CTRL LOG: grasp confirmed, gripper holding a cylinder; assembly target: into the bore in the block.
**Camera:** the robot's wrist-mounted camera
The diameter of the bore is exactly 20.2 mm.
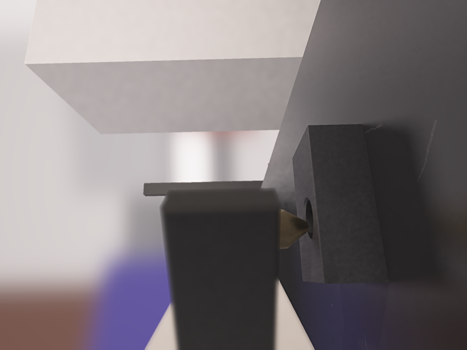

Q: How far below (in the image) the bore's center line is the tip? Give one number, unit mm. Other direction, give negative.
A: 3.7
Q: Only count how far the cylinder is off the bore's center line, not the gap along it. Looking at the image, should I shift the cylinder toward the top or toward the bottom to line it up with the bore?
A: Shift it toward the top of the image.
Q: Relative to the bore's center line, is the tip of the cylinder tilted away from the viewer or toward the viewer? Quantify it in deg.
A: 9° away
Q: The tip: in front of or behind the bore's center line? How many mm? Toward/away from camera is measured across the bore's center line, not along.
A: Hard to tell from this view: probably between 5.0 mm in front and 5.0 mm behind. A closer look or another angle would help.
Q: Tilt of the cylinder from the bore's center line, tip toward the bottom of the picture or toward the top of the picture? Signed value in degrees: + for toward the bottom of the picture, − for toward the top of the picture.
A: -4
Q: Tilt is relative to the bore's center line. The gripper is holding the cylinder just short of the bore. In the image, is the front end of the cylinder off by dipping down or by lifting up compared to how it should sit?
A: up
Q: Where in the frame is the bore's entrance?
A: (307, 219)
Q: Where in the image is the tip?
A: (306, 226)
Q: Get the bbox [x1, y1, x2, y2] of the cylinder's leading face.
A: [304, 221, 308, 231]
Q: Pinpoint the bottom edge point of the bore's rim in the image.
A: (308, 239)
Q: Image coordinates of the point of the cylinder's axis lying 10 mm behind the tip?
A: (287, 228)
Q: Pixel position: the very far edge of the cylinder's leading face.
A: (304, 226)
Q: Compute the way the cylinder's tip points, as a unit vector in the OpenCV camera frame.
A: [0.99, -0.07, 0.15]
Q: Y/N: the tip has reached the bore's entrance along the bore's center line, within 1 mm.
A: yes
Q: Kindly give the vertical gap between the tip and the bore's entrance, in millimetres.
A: 0.6
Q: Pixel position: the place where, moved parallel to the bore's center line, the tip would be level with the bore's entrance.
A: (307, 226)
